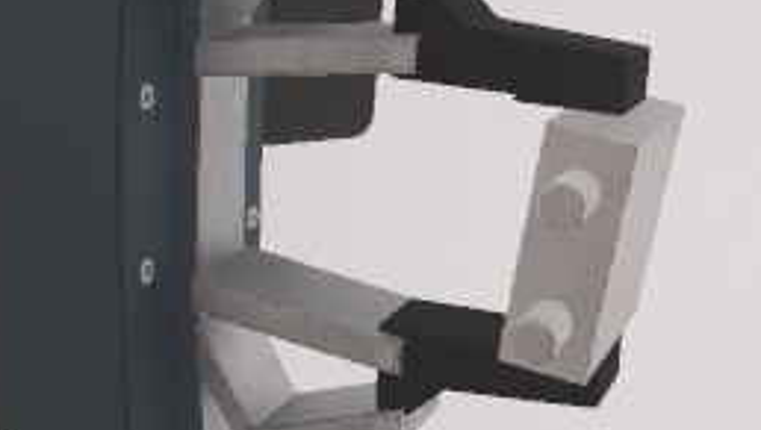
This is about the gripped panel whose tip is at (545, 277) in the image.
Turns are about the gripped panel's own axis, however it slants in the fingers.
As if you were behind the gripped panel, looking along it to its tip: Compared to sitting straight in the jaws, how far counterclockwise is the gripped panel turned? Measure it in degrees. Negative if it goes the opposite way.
+7.3

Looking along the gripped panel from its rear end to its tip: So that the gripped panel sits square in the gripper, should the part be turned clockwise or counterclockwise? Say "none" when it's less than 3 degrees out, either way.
clockwise

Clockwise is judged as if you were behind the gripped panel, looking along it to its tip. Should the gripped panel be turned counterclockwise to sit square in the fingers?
no

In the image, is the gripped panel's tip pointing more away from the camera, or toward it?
toward
